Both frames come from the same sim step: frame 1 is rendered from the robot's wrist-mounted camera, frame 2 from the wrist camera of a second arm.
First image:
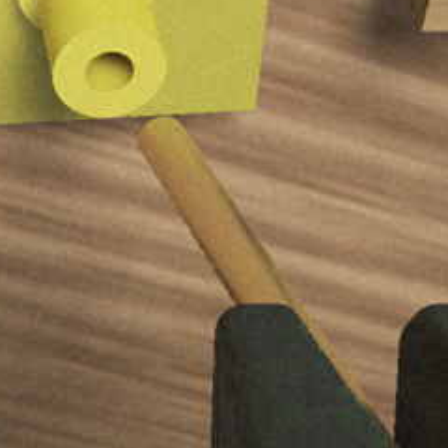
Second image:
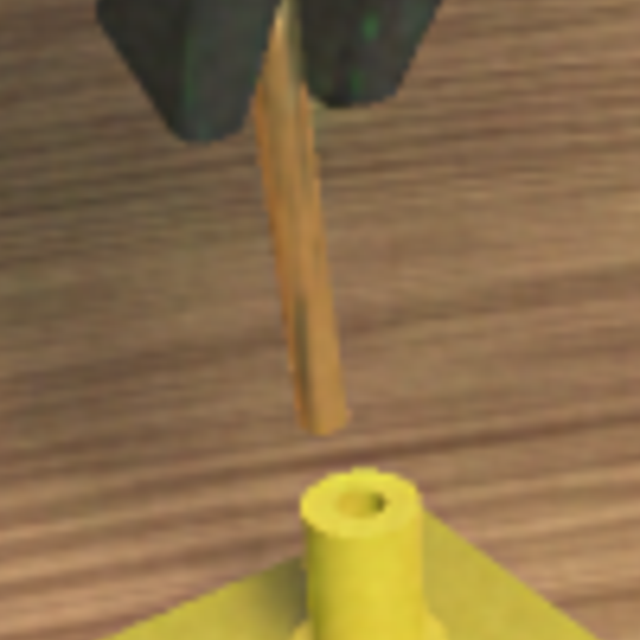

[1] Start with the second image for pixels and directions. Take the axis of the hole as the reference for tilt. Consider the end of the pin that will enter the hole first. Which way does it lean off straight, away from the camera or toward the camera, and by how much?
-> Away from the camera, 11°
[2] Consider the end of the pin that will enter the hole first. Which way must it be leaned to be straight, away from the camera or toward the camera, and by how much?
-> Toward the camera, 11°
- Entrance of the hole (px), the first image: [109, 71]
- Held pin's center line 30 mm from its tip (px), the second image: [285, 143]
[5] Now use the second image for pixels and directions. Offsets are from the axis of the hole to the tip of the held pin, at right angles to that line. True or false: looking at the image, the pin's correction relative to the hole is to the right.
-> True
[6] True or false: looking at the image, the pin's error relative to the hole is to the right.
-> False
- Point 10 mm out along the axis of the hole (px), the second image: [355, 410]
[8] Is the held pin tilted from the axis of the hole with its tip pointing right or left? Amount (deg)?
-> Right, 3°
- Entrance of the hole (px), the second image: [360, 503]
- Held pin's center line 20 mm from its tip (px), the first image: [237, 256]
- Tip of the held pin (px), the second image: [322, 417]
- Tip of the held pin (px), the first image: [160, 137]
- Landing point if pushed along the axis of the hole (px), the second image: [328, 514]
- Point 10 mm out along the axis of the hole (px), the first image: [124, 134]
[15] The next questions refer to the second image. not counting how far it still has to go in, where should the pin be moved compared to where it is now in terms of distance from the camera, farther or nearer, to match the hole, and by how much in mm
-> farther, 1.5 mm
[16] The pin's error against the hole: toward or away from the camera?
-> Toward
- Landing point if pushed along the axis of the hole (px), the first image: [143, 72]
